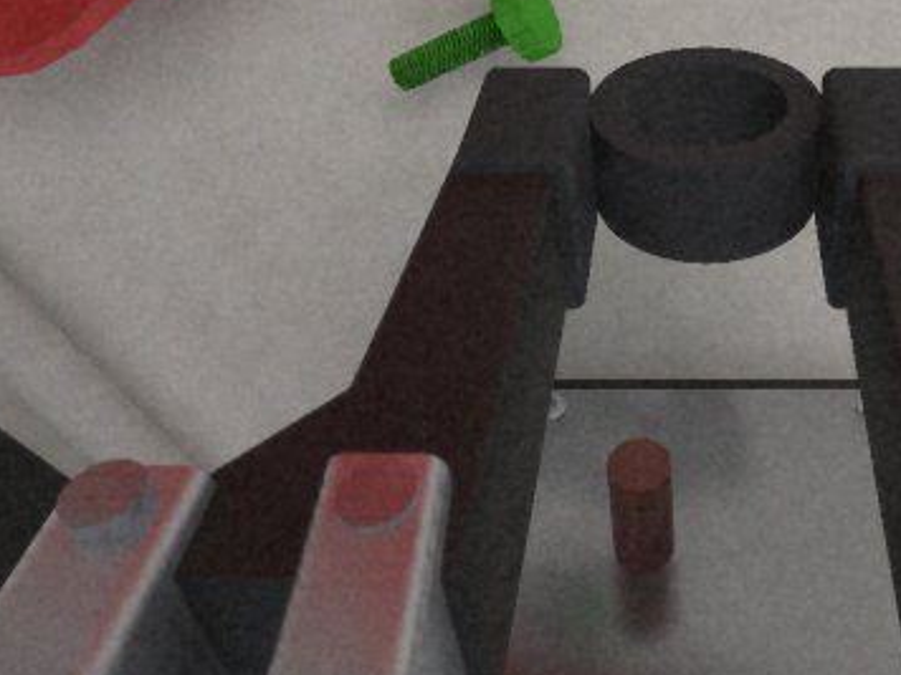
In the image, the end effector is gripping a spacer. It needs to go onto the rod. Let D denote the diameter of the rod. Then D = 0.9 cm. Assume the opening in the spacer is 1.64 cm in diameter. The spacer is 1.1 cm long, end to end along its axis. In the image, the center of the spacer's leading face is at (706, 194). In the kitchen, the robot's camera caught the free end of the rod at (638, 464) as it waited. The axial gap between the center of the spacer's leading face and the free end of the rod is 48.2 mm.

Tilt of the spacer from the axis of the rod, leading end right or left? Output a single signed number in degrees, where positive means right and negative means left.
0
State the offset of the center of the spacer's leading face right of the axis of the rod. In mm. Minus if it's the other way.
9.1
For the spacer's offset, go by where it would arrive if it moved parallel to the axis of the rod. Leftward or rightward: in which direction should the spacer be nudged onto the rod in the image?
Leftward
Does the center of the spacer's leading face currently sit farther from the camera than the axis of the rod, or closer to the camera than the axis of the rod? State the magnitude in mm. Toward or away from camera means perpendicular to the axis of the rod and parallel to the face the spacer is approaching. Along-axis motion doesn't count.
closer, 3.1 mm
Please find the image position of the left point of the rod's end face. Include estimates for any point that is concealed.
(606, 465)
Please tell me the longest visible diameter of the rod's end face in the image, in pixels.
66 px
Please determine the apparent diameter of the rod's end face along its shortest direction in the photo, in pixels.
53 px
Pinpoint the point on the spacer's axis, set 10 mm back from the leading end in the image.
(706, 114)
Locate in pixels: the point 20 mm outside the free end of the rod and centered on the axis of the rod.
(632, 362)
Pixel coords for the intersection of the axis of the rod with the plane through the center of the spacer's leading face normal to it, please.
(620, 180)
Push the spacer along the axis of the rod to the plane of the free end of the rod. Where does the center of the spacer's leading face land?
(706, 479)
